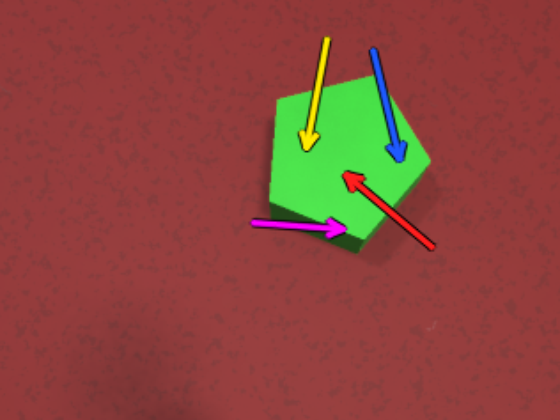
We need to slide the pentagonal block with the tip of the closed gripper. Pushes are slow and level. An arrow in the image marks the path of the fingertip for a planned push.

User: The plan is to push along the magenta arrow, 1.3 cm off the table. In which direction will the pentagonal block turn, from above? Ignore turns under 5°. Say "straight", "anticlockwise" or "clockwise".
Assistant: anticlockwise
